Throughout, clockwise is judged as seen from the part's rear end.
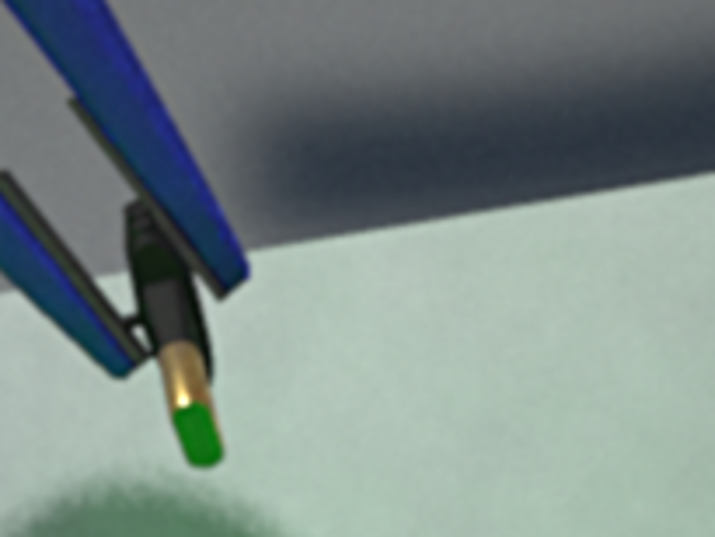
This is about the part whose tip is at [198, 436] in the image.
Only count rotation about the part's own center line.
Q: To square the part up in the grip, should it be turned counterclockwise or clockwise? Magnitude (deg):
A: clockwise, 26°

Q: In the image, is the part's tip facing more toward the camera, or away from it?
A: toward
